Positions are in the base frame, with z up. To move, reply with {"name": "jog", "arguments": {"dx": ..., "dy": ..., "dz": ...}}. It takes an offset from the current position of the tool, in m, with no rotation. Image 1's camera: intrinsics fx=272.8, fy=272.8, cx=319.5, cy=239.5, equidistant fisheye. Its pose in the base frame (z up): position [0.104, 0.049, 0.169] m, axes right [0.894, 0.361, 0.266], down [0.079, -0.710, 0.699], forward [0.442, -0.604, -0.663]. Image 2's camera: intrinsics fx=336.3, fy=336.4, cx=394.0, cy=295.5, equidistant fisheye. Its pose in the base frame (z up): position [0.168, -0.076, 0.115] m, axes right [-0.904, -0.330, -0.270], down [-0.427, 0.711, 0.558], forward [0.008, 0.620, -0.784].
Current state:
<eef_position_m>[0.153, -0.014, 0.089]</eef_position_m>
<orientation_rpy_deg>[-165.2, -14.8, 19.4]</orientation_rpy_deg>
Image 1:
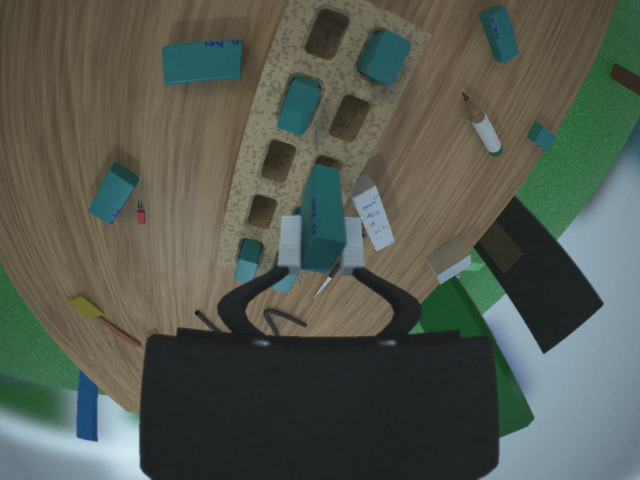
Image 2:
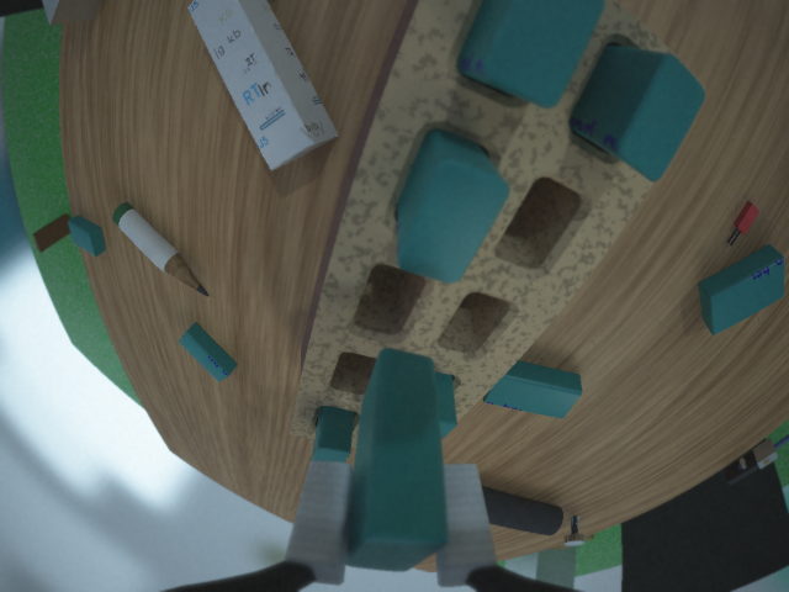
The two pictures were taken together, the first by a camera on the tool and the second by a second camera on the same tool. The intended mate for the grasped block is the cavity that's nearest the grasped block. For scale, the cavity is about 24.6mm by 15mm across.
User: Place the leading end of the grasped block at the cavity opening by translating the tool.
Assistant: {"name": "jog", "arguments": {"dx": 0.010, "dy": -0.006, "dz": -0.018}}
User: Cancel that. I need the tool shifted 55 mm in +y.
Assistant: {"name": "jog", "arguments": {"dx": 0.000, "dy": 0.055, "dz": 0.000}}
